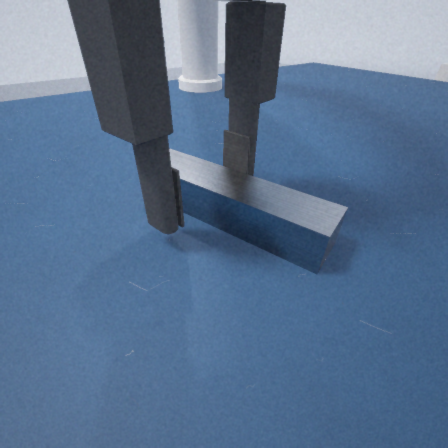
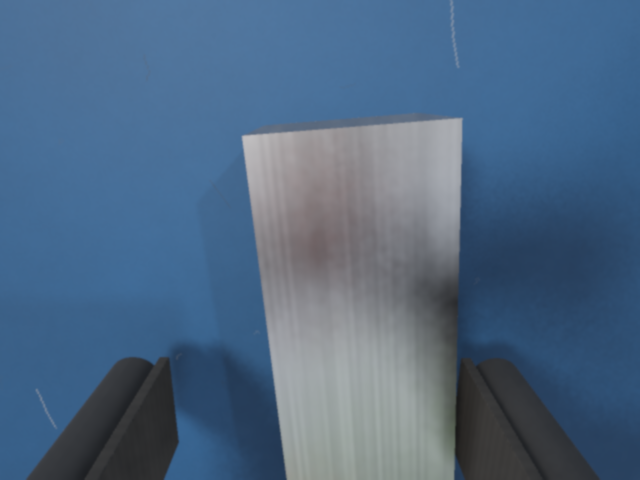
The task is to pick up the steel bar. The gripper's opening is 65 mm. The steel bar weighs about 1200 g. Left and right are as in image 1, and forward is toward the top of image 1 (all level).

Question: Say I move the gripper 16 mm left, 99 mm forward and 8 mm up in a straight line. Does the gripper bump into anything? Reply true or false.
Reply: true
